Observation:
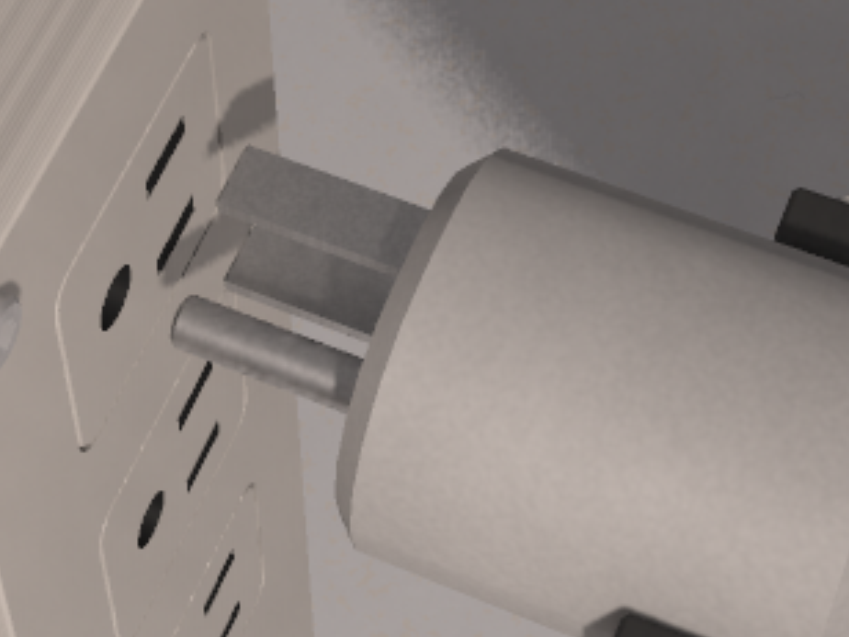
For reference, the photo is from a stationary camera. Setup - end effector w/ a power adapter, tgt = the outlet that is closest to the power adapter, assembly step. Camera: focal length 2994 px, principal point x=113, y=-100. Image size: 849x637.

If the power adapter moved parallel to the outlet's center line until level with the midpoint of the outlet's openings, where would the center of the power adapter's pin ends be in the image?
x=145, y=240

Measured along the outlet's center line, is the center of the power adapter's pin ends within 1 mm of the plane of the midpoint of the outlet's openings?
no

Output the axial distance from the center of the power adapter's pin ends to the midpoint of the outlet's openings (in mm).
6.0

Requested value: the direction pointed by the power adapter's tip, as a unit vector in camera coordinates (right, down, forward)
[-0.90, -0.30, 0.33]

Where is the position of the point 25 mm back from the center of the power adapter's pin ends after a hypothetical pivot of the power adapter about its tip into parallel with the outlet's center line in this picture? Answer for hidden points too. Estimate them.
x=483, y=365

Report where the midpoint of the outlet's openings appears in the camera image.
x=145, y=243

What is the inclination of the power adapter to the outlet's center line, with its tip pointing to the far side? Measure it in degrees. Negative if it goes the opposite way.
0

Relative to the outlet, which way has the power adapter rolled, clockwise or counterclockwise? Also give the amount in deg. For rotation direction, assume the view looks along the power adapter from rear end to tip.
0 degrees

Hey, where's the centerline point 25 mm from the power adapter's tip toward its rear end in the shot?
x=482, y=366

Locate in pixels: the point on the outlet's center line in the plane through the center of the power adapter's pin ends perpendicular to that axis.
x=208, y=266

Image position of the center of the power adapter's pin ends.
x=208, y=264
